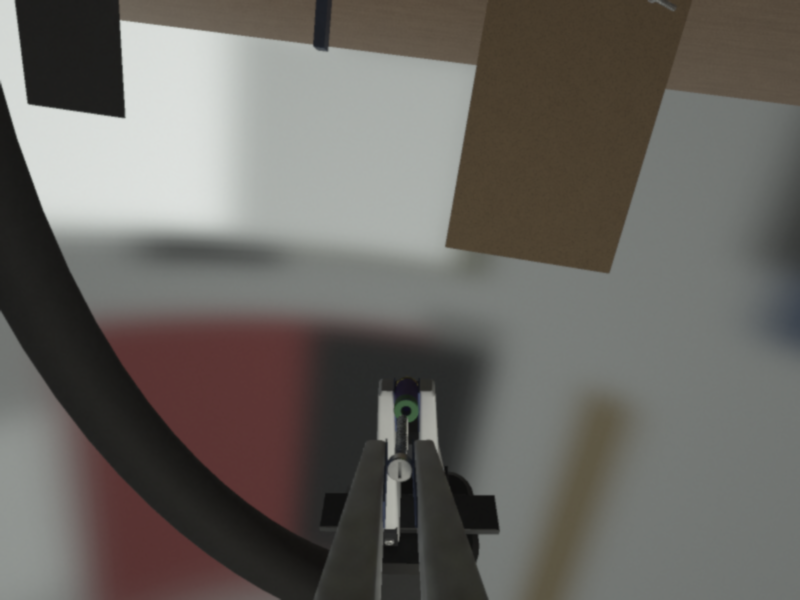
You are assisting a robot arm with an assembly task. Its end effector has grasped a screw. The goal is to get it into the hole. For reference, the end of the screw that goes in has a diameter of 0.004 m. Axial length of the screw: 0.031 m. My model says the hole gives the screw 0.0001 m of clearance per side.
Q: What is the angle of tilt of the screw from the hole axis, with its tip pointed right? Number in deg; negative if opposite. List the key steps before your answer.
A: Tip at x=402, y=419
30 mm back along its center line: x=399, y=468
If it were straight, that would be at x=399, y=468
The difference has a component of 0.0 px right
At about 3.48 px/mm, that's 0.0 / 3.48 = 0.0 mm
Its back end leans asin(0.0 / 30) = 0° that way
=> 0

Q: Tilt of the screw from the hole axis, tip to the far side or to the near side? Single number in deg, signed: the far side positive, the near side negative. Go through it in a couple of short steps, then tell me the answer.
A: If it were straight, the screw would be seen about 27° from end-on
It's seen about 27° from end-on
Its back end leans 27 - 27 = 0°
=> 0

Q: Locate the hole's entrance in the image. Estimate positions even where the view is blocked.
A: x=406, y=411

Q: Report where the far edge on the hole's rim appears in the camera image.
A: x=405, y=416

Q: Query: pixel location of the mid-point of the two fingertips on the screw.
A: x=399, y=449

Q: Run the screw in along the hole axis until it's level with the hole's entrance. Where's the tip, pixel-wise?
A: x=403, y=410

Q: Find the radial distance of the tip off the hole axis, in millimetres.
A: 1.1

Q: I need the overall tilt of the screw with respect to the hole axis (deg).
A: 0
